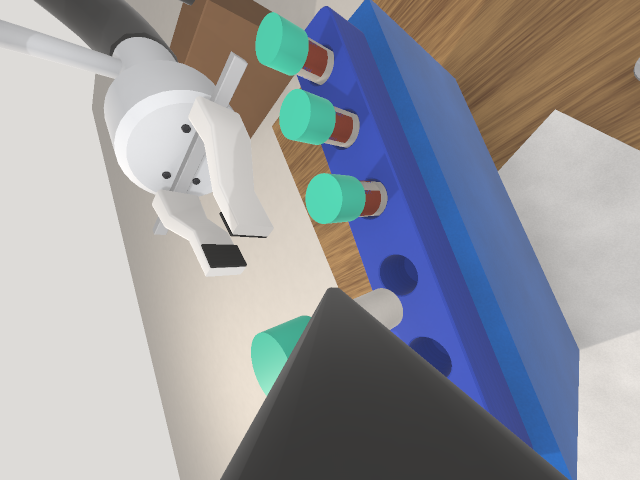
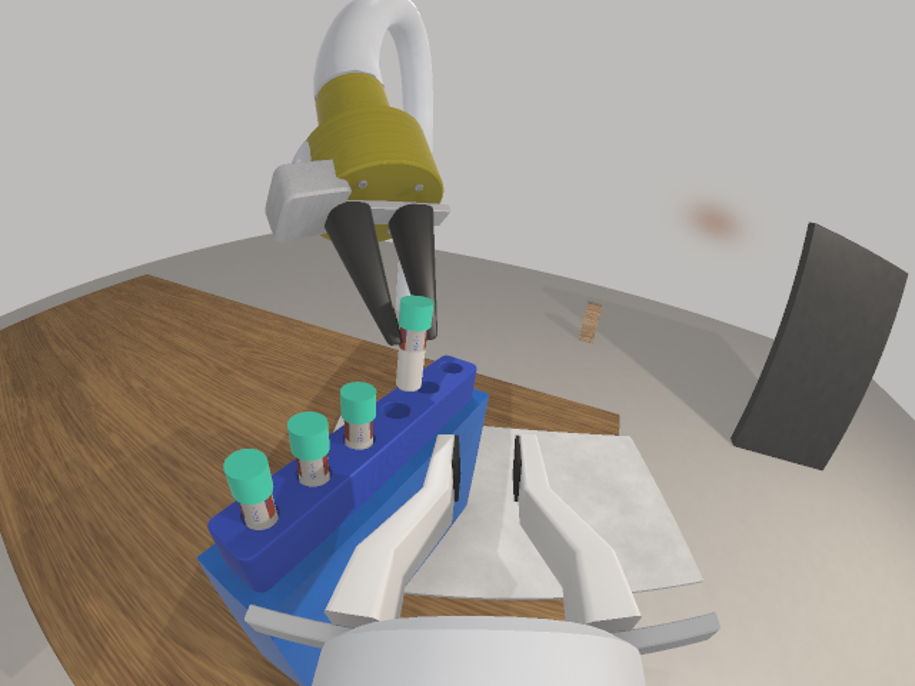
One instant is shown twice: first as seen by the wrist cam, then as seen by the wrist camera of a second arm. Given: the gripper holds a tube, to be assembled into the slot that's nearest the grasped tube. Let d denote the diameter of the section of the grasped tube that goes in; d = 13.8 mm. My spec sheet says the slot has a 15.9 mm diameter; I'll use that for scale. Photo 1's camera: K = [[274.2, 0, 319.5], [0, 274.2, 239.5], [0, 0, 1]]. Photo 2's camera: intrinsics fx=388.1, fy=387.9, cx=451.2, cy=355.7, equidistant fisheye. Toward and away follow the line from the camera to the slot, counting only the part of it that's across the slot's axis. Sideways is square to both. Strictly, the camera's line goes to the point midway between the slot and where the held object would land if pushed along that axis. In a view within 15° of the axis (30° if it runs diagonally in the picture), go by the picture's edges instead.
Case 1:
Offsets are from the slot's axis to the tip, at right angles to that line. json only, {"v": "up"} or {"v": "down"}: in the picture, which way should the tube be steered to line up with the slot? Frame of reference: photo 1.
{"v": "up"}

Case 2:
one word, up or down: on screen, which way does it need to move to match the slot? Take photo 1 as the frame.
up

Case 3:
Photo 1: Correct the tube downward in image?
No

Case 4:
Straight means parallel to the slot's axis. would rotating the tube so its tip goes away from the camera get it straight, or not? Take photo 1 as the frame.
yes

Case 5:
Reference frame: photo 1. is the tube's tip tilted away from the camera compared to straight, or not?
no
